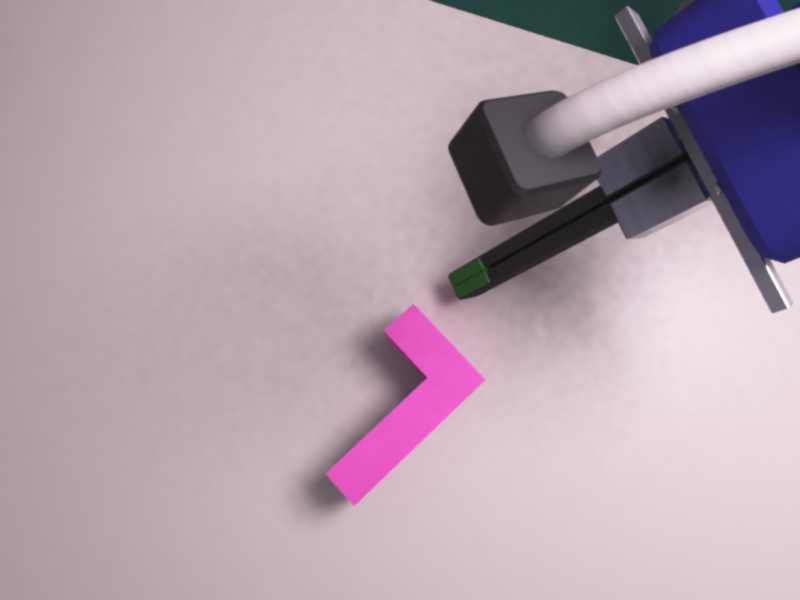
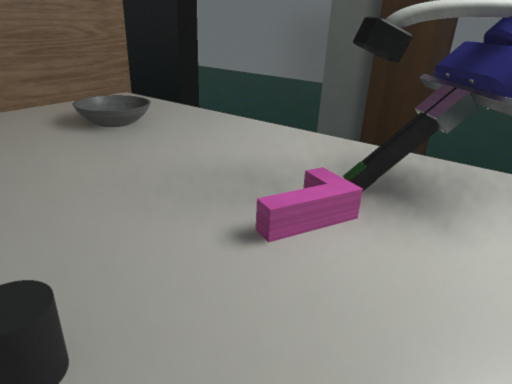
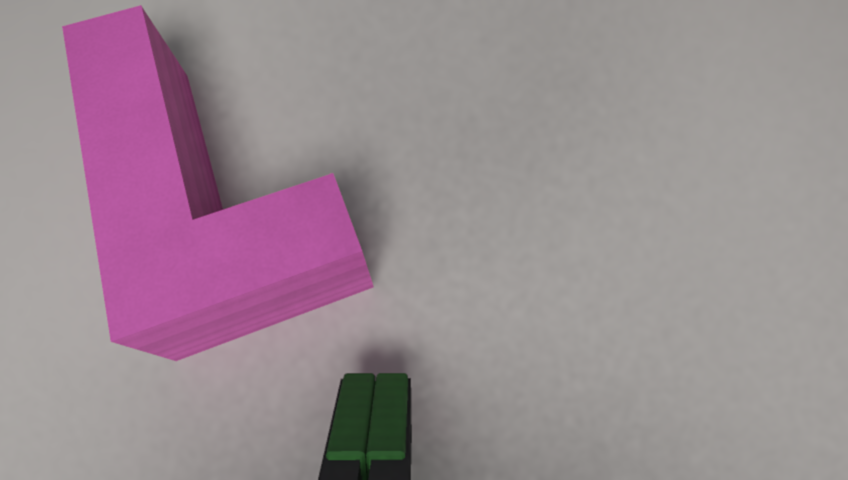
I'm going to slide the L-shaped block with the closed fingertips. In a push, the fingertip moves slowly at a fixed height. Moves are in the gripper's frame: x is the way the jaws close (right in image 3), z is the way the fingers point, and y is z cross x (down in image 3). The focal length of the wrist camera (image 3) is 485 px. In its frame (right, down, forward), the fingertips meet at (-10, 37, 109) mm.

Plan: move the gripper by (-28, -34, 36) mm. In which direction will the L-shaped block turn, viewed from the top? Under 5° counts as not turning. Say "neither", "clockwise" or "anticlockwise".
anticlockwise

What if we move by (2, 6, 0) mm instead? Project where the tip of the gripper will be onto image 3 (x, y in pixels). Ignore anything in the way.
(389, 426)

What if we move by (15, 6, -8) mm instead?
(445, 456)
